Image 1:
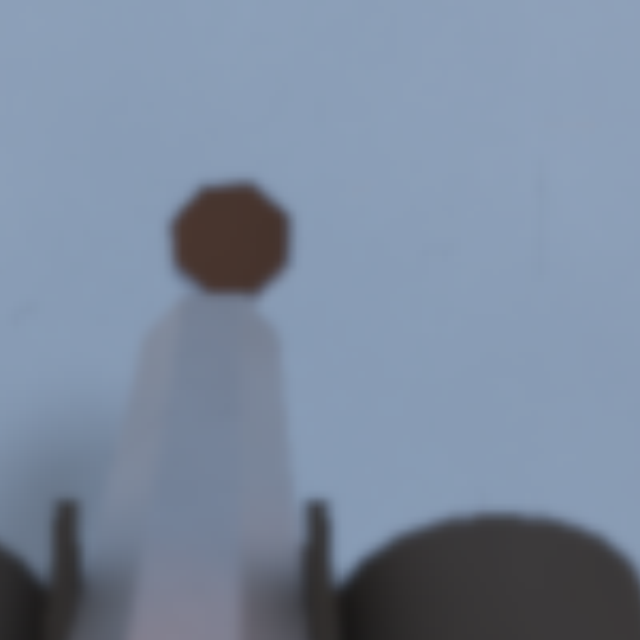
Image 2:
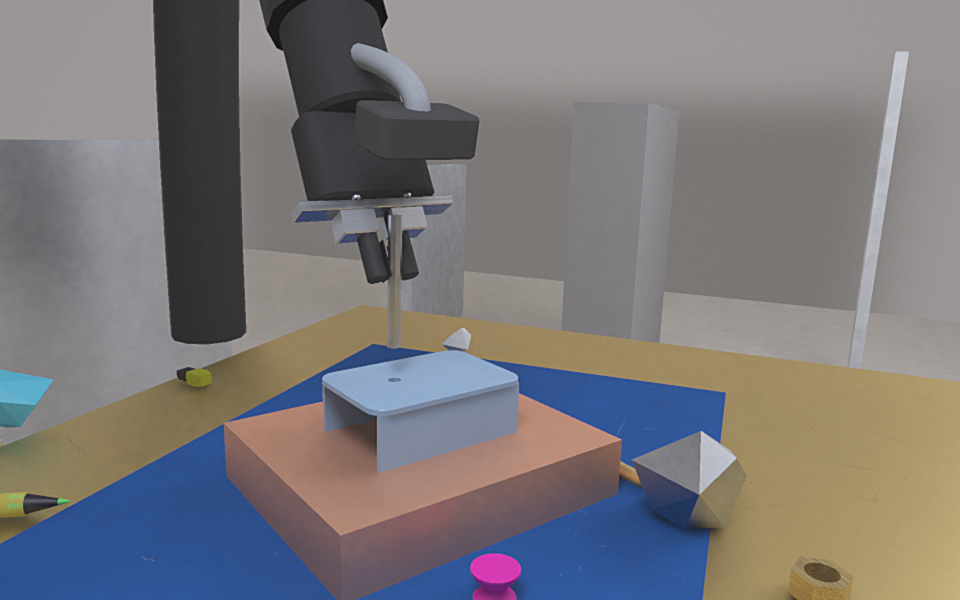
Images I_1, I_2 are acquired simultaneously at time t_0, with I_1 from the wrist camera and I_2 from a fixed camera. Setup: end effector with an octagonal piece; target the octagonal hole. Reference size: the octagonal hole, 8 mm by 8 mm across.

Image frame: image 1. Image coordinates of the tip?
x=211, y=360

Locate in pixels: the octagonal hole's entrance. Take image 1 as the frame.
x=231, y=244

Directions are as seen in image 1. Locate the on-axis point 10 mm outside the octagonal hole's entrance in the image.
x=232, y=270

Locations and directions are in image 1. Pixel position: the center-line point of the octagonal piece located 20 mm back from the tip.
x=205, y=446

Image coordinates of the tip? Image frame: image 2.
x=393, y=346

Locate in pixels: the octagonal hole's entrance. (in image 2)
x=394, y=379

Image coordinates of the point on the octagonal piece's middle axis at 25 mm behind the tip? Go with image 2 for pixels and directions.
x=394, y=307

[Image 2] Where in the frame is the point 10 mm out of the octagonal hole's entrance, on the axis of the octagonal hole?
x=394, y=364

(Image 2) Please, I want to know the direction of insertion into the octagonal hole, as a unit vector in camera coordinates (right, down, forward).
[-0.03, 0.97, 0.23]

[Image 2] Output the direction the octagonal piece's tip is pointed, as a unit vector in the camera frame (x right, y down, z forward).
[-0.04, 0.97, 0.23]

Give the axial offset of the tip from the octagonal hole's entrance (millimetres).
20.1

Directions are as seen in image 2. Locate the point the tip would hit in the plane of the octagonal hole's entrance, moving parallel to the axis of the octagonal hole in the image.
x=393, y=377

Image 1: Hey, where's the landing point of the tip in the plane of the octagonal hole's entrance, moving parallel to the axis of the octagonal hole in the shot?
x=212, y=296

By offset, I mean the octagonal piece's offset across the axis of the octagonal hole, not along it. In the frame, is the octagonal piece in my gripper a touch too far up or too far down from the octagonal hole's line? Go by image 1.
down

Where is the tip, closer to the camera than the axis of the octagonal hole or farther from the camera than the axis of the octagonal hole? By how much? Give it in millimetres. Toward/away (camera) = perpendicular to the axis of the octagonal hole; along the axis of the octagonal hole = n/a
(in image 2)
3.6 mm farther
